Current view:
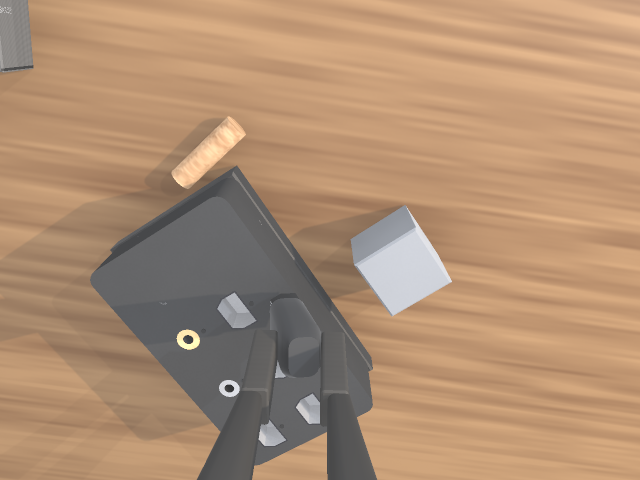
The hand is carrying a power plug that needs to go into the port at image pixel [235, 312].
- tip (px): x=283, y=311
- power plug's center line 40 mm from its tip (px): x=299, y=347
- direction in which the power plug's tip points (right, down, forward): [-0.20, -0.14, 0.97]
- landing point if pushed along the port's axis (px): x=284, y=303
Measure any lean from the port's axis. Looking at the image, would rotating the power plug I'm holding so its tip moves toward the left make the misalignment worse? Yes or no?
Yes
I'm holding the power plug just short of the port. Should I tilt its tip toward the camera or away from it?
Toward the camera.
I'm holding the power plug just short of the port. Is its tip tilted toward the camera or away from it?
Away from the camera.
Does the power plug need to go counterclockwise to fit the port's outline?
Yes
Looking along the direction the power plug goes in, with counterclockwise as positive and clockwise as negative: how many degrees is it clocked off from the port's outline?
-34.0°
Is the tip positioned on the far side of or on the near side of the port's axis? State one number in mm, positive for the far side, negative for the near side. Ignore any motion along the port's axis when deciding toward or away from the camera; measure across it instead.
-8.7
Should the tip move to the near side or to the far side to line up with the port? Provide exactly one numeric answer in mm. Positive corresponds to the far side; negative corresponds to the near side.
+8.7
